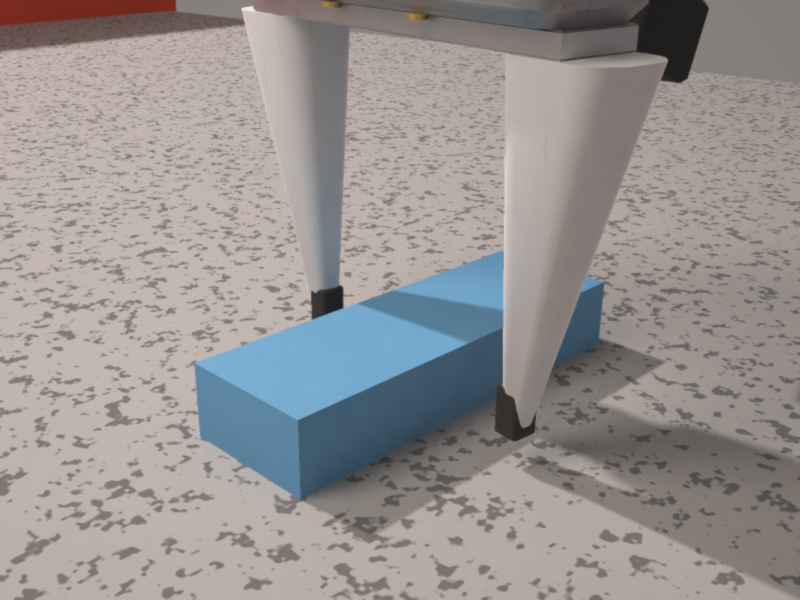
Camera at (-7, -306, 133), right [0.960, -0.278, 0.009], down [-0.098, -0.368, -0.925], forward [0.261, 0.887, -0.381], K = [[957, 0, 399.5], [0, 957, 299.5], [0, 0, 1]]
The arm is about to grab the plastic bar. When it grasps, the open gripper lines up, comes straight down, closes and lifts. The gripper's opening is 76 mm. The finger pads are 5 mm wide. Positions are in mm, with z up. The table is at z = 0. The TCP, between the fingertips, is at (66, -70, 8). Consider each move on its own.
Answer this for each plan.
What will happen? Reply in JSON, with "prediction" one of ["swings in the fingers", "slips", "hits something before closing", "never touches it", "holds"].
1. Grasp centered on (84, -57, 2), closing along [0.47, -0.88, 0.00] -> {"prediction": "holds"}
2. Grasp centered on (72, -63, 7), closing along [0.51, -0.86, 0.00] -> {"prediction": "holds"}
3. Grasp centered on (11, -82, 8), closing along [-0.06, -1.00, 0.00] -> {"prediction": "slips"}
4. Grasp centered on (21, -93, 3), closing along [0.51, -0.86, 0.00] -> {"prediction": "holds"}
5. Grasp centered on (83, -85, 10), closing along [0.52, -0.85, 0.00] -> {"prediction": "hits something before closing"}
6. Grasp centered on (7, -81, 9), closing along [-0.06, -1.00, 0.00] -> {"prediction": "slips"}
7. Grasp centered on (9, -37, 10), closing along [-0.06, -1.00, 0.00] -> {"prediction": "hits something before closing"}
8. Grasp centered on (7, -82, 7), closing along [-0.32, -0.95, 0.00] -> {"prediction": "slips"}
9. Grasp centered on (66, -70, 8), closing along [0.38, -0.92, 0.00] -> {"prediction": "holds"}
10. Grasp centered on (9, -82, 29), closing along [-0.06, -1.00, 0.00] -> {"prediction": "never touches it"}
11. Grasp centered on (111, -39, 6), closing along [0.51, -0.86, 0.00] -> {"prediction": "holds"}
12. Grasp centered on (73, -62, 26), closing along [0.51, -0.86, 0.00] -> {"prediction": "never touches it"}
